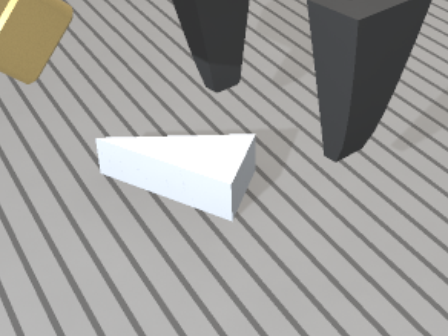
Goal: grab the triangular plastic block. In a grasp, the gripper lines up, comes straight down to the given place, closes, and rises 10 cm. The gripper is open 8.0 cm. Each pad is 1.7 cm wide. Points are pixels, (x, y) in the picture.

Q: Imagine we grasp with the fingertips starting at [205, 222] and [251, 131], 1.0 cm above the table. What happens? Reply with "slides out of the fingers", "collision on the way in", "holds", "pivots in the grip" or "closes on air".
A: holds
